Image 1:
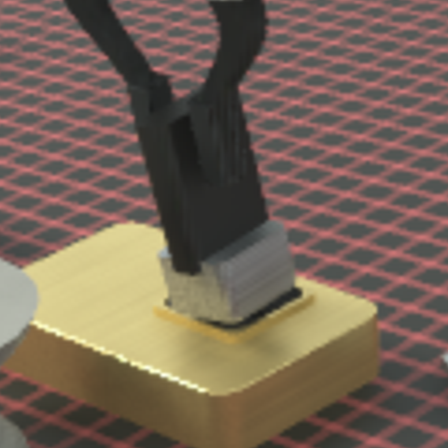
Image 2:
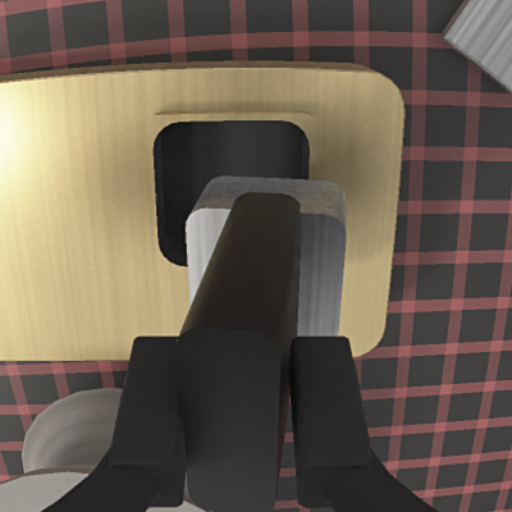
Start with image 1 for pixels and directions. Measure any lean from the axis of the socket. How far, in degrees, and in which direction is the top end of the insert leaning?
9.6° to the left
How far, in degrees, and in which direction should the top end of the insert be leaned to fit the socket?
9.6° to the right
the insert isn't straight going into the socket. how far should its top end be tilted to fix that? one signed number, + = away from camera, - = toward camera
-3.0°
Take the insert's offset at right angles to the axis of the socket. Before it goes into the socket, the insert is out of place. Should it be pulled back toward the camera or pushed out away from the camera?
Pushed out
